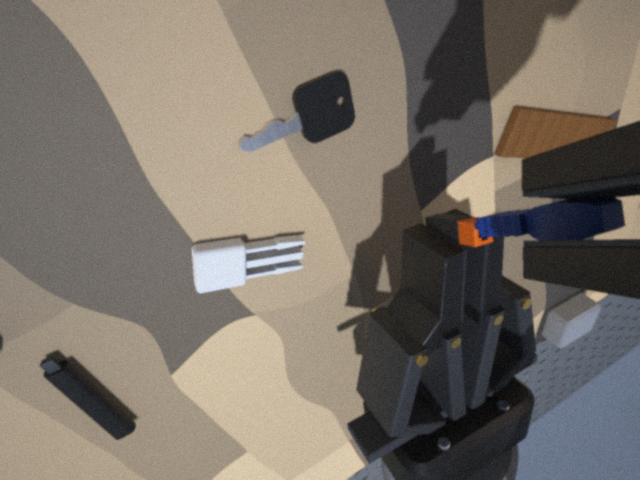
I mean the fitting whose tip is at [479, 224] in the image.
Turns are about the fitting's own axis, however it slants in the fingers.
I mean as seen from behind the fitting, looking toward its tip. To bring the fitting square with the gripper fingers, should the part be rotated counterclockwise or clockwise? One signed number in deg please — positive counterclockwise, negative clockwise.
-11
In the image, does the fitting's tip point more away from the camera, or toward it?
away
